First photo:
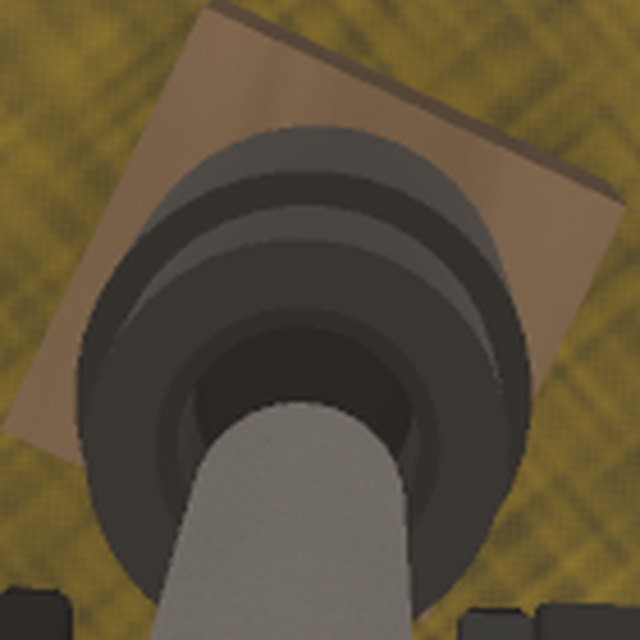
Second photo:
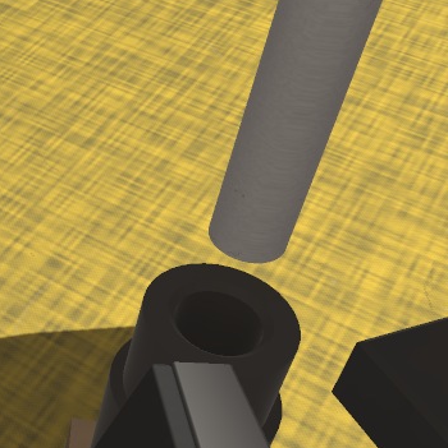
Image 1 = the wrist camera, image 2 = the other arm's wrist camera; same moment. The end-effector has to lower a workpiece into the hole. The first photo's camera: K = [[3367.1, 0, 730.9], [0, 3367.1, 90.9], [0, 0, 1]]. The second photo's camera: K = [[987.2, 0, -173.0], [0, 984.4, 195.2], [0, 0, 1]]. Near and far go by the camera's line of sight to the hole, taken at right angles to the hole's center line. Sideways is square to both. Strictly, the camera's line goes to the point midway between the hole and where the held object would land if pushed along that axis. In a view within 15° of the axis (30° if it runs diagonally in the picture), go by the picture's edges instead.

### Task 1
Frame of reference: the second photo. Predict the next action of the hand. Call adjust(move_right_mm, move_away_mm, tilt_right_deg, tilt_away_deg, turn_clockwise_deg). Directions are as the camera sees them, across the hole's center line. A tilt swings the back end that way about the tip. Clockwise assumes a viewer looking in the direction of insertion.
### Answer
adjust(0.2, -0.3, 0, 0, 0)
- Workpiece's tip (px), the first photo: (298,507)
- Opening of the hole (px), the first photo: (297,448)
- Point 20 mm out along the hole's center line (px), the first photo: (287,523)
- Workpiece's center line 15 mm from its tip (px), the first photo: (290,573)
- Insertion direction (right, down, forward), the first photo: [-0.10, -0.06, 0.99]
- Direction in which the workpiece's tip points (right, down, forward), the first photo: [-0.11, -0.06, 0.99]
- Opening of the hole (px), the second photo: (220,317)
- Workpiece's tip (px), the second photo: (247,236)
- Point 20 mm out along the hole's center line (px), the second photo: (255,217)
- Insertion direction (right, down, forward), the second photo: [0.03, 0.74, 0.67]
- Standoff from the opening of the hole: 16.0 mm
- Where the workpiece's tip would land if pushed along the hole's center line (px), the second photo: (219,315)
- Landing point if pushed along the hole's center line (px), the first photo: (305,449)
